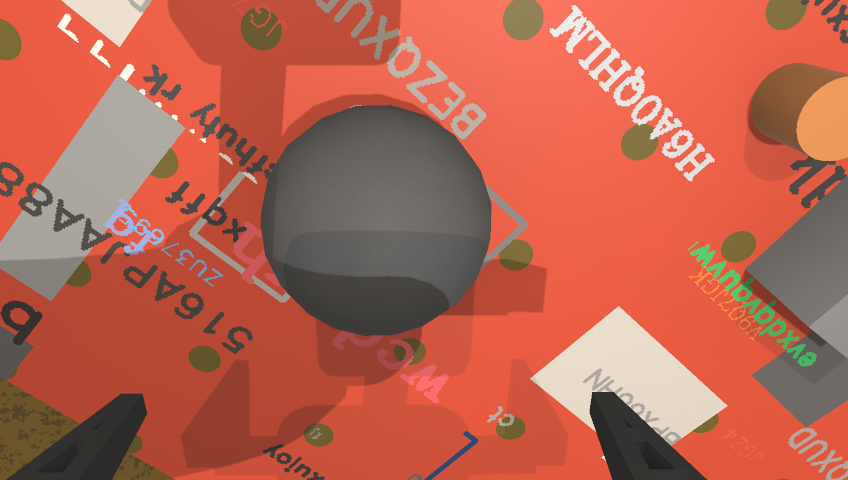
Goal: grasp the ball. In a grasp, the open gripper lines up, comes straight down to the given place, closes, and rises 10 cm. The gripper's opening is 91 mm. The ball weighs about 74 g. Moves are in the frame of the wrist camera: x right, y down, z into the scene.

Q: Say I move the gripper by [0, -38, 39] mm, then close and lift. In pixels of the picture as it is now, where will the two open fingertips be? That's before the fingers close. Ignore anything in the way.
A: [211, 221] and [548, 221]

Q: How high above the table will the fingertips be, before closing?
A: 33 mm

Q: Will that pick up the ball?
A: Yes.

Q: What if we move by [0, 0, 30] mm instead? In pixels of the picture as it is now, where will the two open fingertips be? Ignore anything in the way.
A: [200, 370] and [557, 369]
